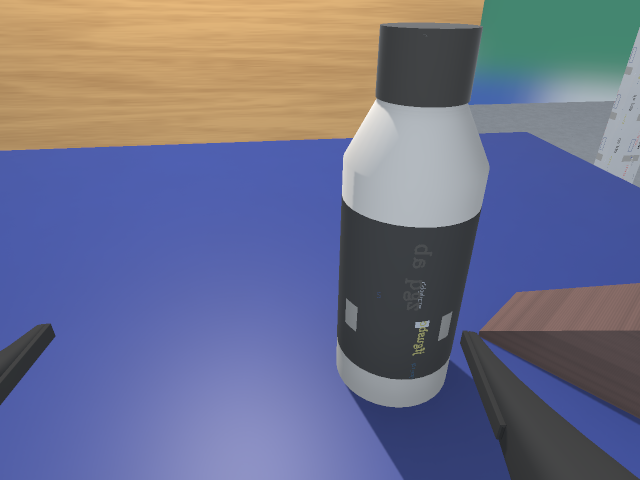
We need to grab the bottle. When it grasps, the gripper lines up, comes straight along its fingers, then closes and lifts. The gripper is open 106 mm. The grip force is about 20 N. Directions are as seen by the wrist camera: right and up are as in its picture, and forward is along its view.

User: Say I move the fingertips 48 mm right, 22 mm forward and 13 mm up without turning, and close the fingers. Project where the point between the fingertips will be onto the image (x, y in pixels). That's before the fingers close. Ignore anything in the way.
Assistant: (419, 276)

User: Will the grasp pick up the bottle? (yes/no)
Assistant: no

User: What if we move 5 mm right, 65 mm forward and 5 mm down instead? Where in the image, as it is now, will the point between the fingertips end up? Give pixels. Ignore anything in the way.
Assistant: (291, 312)

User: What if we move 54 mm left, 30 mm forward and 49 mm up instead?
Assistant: (104, 163)

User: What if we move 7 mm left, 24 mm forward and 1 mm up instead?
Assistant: (245, 313)

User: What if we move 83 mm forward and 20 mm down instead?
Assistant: (283, 337)

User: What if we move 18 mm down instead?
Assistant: (257, 401)

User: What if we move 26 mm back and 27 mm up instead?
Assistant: (236, 226)

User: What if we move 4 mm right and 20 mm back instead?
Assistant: (259, 352)

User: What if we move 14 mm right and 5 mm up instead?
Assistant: (309, 312)
